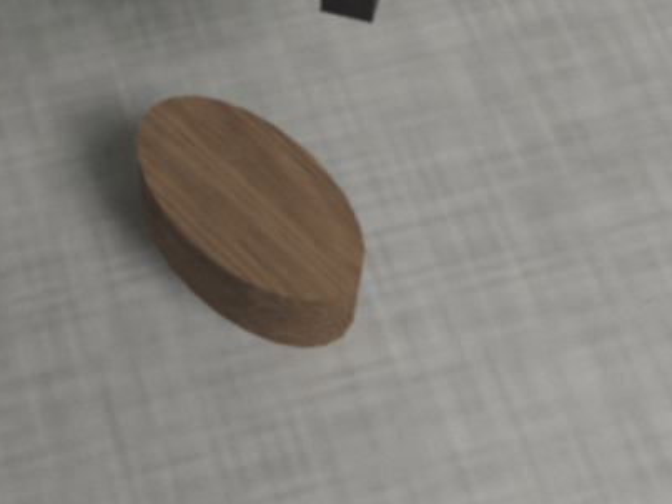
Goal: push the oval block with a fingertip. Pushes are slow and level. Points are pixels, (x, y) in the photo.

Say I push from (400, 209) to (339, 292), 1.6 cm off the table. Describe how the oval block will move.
It slides, and turns clockwise by about 25° (seen from above).
